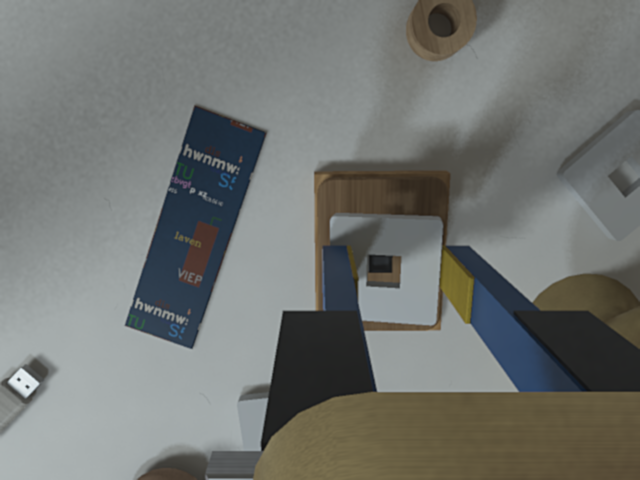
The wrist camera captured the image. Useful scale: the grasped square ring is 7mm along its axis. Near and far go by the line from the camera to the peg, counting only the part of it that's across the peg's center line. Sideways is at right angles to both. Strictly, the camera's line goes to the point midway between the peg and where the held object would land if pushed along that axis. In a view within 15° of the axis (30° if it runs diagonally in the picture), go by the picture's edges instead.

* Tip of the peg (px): [381, 263]
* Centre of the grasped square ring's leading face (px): [384, 266]
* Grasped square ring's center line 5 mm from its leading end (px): [383, 270]
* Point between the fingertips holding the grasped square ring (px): [394, 264]
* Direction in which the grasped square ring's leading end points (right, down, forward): [0.18, -0.27, 0.95]
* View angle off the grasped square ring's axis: 18°
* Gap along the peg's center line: 3.8 mm
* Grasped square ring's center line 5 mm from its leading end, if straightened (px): [386, 270]
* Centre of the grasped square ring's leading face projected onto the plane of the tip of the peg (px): [383, 263]
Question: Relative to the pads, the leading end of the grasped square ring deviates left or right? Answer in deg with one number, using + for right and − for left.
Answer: 10
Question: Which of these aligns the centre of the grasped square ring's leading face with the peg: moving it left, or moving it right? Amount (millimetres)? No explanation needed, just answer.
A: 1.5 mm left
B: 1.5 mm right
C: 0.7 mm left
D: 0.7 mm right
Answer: C
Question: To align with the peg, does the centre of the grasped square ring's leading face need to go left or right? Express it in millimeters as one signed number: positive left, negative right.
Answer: 0.7
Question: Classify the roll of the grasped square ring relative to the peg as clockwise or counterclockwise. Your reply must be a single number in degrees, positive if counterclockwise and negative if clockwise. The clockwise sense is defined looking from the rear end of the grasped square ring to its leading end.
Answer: 0
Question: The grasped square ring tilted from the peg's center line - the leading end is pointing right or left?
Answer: Right
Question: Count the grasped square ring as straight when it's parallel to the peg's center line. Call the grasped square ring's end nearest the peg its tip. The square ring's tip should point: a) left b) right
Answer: a
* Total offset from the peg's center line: 0.8 mm
